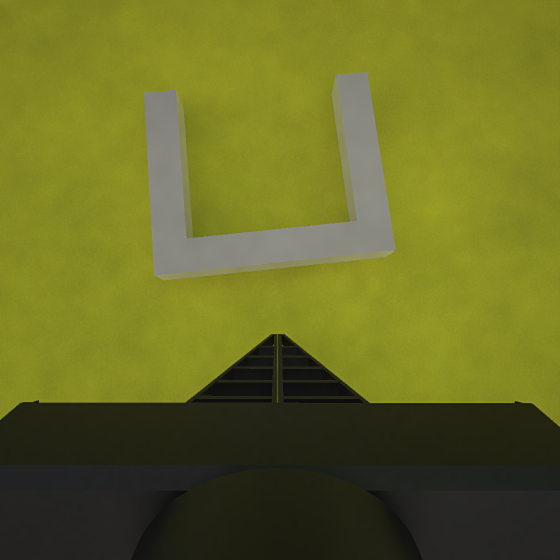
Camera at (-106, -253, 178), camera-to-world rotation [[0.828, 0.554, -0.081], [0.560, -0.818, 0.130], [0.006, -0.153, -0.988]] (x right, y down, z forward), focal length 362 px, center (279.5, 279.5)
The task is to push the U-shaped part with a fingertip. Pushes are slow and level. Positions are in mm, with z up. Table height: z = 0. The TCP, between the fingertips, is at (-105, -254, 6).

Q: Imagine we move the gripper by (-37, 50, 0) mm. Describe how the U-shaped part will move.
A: It slides along with almost no turn.

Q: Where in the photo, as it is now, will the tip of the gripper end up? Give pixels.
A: (271, 211)

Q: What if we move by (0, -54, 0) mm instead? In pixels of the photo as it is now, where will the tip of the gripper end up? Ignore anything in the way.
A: (209, 440)

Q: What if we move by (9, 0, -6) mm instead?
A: (294, 349)

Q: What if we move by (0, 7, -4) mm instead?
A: (286, 325)

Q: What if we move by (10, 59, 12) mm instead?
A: (368, 241)
